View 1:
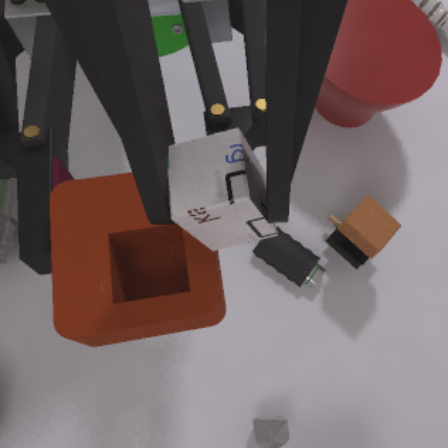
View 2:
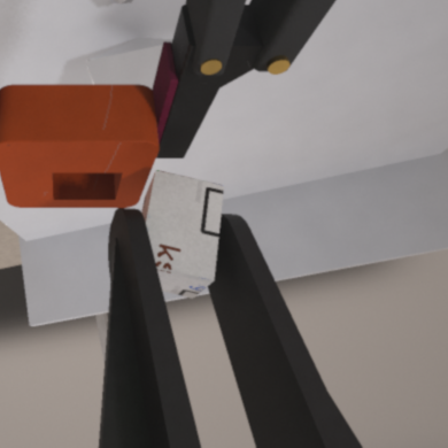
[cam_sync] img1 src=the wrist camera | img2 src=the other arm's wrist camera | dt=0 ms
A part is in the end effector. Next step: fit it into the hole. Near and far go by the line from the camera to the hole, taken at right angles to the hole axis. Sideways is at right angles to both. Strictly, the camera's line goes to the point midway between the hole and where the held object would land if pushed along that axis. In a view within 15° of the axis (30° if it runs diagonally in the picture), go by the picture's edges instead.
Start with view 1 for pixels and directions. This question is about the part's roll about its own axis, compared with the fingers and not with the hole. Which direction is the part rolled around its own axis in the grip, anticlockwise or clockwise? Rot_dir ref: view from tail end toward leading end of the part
anticlockwise
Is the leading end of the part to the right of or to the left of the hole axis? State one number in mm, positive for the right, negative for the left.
28.7
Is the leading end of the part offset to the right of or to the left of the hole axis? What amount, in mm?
right, 28.7 mm
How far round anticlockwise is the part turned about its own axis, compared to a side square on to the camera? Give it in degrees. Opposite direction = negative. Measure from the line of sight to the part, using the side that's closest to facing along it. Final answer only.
-29
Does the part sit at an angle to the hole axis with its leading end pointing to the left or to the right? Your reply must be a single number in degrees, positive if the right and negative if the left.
14
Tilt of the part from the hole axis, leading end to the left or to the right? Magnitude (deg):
right, 14 degrees
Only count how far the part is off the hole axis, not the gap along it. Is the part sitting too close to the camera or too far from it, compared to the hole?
Too far
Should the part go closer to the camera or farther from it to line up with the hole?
Closer
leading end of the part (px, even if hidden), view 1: (240, 213)
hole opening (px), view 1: (148, 262)
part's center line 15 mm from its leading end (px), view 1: (223, 192)
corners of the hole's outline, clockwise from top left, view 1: (108, 233), (181, 222), (190, 291), (113, 304)
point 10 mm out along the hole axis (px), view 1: (139, 251)
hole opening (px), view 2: (85, 187)
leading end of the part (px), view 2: (181, 190)
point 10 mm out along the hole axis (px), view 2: (86, 217)
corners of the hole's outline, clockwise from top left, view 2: (52, 172), (122, 172), (115, 199), (53, 199)
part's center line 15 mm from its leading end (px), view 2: (174, 238)
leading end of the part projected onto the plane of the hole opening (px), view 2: (179, 175)
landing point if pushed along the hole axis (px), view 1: (241, 219)
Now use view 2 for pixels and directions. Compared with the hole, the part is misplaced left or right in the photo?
Right
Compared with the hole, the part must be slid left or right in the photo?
Left
